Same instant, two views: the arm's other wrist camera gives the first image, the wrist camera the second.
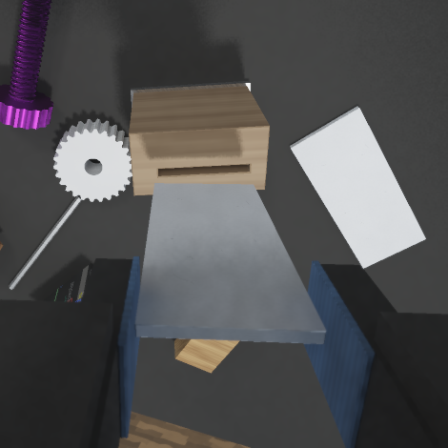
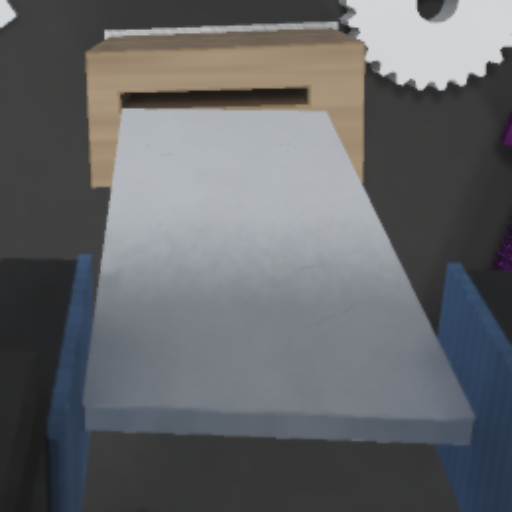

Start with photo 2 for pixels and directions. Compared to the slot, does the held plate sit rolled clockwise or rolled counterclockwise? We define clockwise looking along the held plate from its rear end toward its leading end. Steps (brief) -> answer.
Across its leading end, its midline runs from (122, 116) to (325, 118)
Matched to the slot, that would run from (122, 120) to (325, 113)
So it's rolled about 3° clockwise
=> Clockwise

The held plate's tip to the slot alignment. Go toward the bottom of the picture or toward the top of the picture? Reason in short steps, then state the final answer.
Leading end at (223, 117), slot at (213, 99)
Gap along the axis ≈ 16.1 mm
Pushed straight in, it lands at (221, 105)
Its miss has a component of 6.4 px toward the bottom of the picture
Scale that way ≈ 5.25 px/mm
Offset = 6.4 / 5.25 = 1.2 mm
=> Up

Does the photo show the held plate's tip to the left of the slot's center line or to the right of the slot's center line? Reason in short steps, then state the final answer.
Leading end at (223, 117), slot at (213, 99)
Gap along the axis ≈ 16.1 mm
Pushed straight in, it lands at (221, 105)
Its miss has a component of 8.5 px right
Scale that way ≈ 5.32 px/mm
Offset = 8.5 / 5.32 = 1.6 mm
=> Right

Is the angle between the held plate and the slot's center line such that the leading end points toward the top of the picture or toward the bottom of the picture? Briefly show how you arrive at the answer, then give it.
Leading end at (223, 117)
50 mm back along its center line: (243, 239)
If it were straight, that would be at (229, 172)
The difference has a component of 67.5 px toward the bottom of the picture
At about 7.72 px/mm, that's 67.5 / 7.72 = 8.7 mm
Its rear end leans asin(8.7 / 50) = 10° that way, so its leading end points toward the top of the picture
=> Up

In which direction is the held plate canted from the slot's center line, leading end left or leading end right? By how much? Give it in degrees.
Left, 2°

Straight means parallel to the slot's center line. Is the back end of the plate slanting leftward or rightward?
It slants rightward.

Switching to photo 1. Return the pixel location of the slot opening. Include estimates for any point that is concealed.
(203, 170)

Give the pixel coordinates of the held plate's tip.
(203, 187)

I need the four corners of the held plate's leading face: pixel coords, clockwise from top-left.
(154, 182), (253, 184), (252, 191), (154, 190)

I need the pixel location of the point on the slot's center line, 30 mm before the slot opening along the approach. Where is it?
(211, 210)

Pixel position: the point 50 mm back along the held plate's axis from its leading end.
(213, 245)

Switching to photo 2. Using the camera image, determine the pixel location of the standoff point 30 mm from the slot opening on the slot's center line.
(214, 121)

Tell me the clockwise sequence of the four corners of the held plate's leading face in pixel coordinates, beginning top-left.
(122, 108), (326, 110), (324, 126), (122, 123)

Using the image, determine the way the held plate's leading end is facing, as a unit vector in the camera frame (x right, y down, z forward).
[0.08, -0.37, 0.93]

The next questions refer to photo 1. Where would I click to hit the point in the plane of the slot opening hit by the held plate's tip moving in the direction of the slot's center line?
(199, 168)

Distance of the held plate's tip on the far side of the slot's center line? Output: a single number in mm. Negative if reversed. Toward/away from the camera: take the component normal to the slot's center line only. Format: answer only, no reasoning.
-1.5

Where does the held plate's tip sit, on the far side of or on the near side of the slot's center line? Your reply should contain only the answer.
Near side
